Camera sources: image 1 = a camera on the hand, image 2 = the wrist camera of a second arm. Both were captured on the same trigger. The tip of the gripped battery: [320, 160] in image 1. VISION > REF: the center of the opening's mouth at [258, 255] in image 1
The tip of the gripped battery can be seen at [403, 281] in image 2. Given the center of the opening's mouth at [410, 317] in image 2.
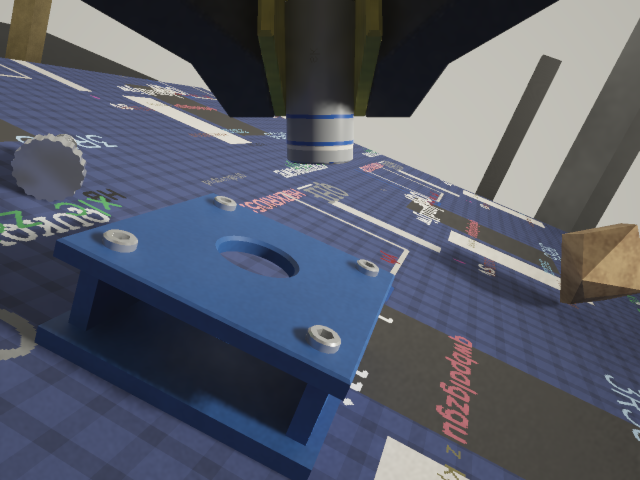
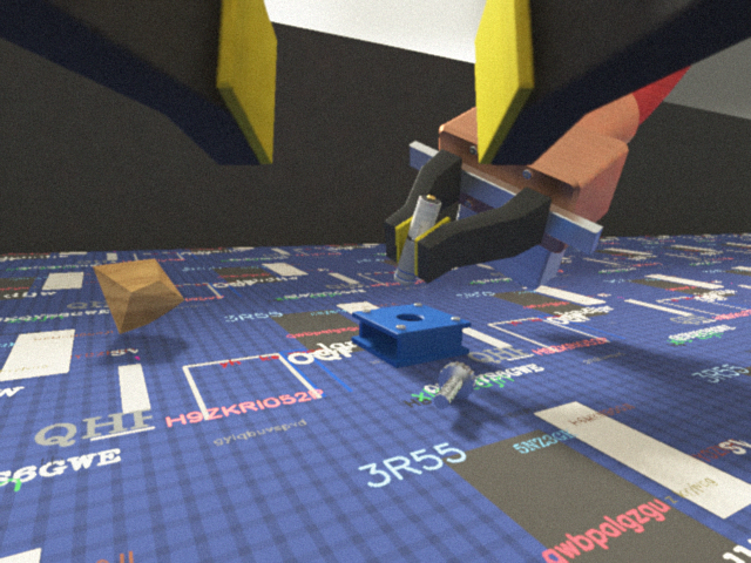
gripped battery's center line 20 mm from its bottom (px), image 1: [320, 25]
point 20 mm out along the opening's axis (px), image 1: [298, 142]
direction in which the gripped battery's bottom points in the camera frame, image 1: [0.00, 0.96, 0.27]
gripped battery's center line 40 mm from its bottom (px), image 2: [428, 207]
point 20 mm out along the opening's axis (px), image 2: [412, 278]
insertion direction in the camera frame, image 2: [-0.04, 0.98, 0.20]
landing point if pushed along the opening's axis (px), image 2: [402, 316]
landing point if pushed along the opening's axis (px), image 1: [282, 260]
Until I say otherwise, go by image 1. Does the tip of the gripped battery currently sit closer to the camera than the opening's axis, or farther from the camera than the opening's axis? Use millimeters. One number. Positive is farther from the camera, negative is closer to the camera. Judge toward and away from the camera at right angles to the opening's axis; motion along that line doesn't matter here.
1.5
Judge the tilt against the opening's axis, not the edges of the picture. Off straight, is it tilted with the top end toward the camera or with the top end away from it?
Top away
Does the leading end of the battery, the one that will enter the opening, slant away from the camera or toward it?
toward
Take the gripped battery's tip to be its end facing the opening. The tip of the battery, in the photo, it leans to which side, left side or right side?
right
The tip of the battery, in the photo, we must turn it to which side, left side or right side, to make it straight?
left
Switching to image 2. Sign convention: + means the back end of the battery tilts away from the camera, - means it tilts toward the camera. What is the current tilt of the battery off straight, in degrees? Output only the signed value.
-16
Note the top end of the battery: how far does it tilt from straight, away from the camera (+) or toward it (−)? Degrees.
-16°
